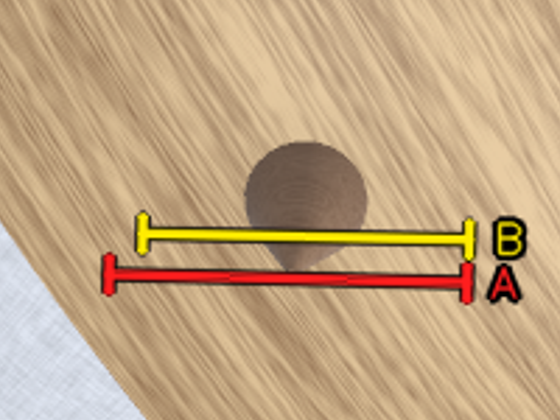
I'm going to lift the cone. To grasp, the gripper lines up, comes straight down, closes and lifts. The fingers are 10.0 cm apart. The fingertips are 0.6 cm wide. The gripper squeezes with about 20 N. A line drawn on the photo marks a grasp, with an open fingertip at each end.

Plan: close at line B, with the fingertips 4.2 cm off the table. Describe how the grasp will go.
It's held firmly, and lifts cleanly.
